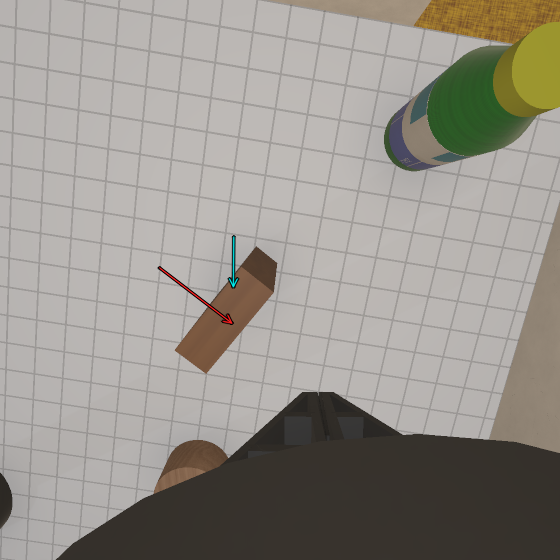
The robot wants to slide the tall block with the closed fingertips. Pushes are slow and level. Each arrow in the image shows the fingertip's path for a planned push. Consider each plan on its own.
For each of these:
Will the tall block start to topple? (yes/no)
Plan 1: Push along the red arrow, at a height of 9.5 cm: yes
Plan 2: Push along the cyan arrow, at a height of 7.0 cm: yes
